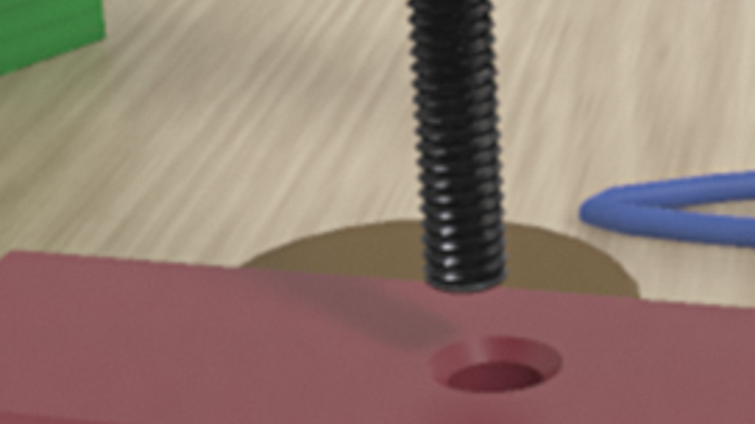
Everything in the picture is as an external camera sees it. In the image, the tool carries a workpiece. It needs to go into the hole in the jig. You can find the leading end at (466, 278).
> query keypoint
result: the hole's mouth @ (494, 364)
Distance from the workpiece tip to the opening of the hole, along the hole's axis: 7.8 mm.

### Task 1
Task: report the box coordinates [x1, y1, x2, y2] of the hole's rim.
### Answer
[445, 344, 543, 385]
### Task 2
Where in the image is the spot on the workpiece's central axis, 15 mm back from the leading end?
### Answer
(457, 124)
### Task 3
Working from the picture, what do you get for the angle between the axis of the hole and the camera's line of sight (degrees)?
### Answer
66
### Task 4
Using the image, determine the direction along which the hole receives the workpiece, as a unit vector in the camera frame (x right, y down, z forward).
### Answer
[0.08, 0.94, 0.32]
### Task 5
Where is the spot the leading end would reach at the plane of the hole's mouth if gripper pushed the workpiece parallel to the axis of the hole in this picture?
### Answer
(470, 356)
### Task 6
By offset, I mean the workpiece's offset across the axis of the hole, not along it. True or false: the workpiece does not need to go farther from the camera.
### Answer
True
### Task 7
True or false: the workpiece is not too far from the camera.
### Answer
False
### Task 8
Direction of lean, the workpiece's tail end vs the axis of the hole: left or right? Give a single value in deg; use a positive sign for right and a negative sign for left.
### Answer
0
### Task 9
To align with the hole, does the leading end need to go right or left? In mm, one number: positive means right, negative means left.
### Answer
+2
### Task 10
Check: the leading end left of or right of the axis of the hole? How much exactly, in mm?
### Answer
2 mm left
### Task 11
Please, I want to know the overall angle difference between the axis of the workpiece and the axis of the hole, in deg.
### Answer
0
